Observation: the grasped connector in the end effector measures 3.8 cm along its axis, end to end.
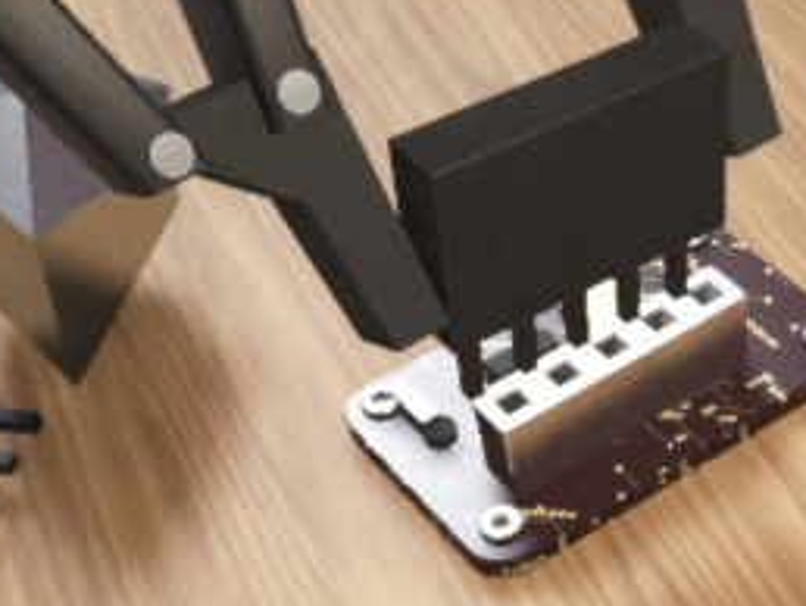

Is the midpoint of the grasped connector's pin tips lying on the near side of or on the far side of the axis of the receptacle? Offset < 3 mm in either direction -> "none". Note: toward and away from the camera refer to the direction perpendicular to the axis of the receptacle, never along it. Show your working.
Leading end at (578, 342), receptacle at (611, 345)
Gap along the axis ≈ 5.6 mm
Pushed straight in, it lands at (582, 373)
Its miss has a component of 23.9 px to the near side
Scale that way ≈ 5.09 px/mm
Offset = 23.9 / 5.09 = 4.7 mm
Answer: near side

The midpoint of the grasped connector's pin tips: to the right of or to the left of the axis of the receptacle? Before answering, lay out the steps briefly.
Leading end at (578, 342), receptacle at (611, 345)
Gap along the axis ≈ 5.6 mm
Pushed straight in, it lands at (582, 373)
Its miss has a component of 32.1 px left
Scale that way ≈ 7.54 px/mm
Offset = 32.1 / 7.54 = 4.3 mm
Answer: left

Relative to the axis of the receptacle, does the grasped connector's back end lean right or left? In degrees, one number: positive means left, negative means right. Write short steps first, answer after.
Leading end at (578, 342)
30 mm back along its center line: (566, 148)
If it were straight, that would be at (549, 150)
The difference has a component of 18.0 px right
At about 8.59 px/mm, that's 18.0 / 8.59 = 2.1 mm
Its back end leans asin(2.1 / 30) = 4° that way, so its leading end points left
Answer: -4
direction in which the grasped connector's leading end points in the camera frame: [-0.01, 0.67, 0.74]
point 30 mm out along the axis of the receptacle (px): (586, 161)
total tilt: 4 deg
